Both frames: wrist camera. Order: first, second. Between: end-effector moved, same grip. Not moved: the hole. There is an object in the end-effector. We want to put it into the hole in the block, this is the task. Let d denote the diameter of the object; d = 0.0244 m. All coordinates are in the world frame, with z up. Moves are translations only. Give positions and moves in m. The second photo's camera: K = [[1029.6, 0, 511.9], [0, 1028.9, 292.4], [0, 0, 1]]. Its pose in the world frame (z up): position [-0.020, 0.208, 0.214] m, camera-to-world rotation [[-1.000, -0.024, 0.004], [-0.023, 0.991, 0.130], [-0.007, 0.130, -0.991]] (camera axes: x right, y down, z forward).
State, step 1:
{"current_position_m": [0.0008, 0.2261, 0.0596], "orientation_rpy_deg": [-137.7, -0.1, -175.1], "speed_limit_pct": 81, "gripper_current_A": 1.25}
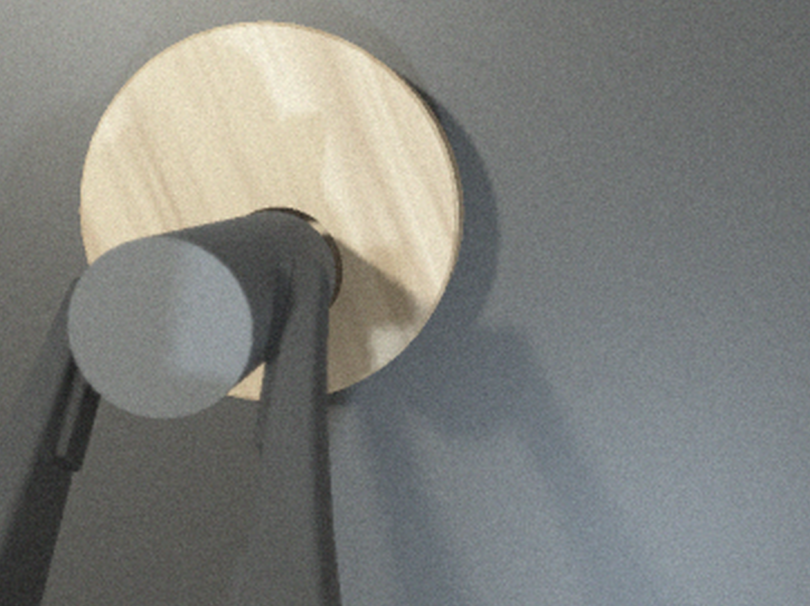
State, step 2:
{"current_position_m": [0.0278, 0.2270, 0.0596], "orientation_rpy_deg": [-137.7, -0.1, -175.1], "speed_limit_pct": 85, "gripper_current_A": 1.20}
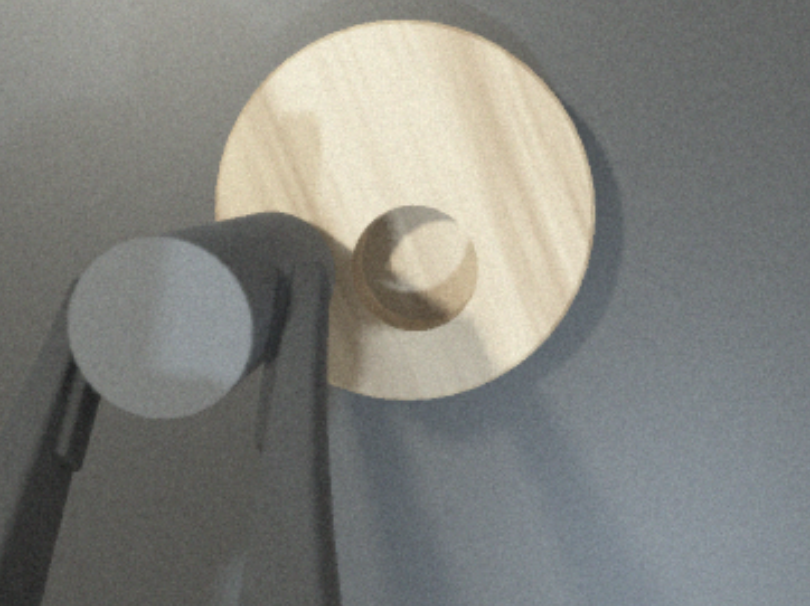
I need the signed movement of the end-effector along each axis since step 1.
[0.0270, 0.0009, 0.0000]

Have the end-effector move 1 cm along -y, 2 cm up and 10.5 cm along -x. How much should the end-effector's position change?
[-0.1050, -0.0100, 0.0200]
